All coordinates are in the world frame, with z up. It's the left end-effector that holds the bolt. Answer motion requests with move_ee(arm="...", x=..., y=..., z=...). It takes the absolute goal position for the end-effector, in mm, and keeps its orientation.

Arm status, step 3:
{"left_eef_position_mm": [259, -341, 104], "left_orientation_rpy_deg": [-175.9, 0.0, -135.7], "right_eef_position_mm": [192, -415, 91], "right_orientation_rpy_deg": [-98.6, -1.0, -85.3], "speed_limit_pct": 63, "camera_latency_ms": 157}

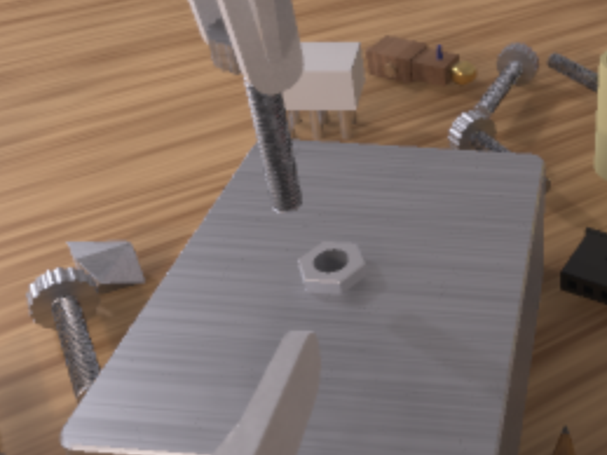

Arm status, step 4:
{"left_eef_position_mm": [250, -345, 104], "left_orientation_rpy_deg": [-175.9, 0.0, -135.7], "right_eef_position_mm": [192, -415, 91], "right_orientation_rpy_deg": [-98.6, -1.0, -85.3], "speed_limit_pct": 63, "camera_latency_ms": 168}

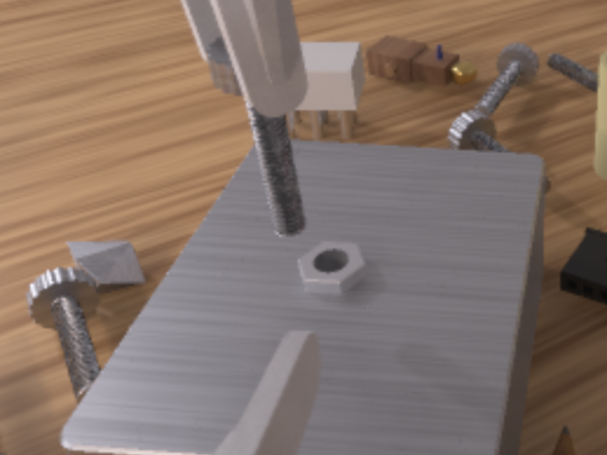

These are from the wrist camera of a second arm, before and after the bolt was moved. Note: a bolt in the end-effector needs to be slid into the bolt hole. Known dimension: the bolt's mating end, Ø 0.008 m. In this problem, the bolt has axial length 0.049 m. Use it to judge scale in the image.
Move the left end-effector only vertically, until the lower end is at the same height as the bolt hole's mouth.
move_ee(arm="left", x=250, y=-345, z=89)
